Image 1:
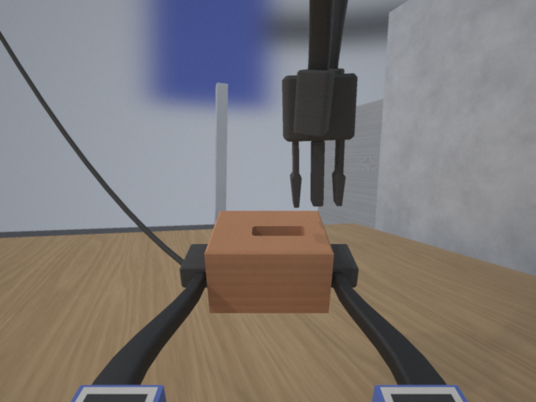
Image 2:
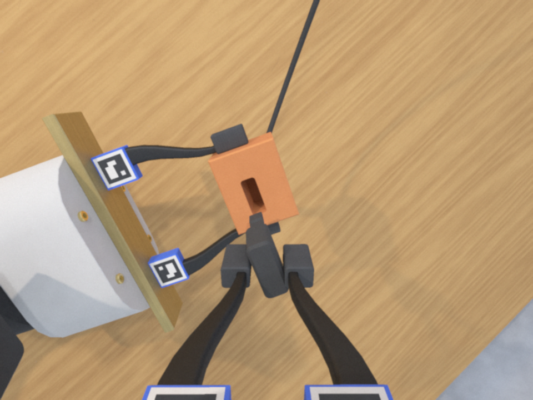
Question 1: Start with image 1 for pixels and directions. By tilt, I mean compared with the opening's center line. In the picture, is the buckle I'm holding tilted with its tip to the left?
No

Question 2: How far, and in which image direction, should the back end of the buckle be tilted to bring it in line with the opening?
2° to the right

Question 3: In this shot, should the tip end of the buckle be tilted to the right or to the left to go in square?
It should be tilted to the left.

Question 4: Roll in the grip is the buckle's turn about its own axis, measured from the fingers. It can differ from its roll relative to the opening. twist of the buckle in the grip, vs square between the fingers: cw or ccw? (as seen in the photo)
ccw

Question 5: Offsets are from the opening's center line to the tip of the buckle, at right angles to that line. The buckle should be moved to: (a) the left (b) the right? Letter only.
a

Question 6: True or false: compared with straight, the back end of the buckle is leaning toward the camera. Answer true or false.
false
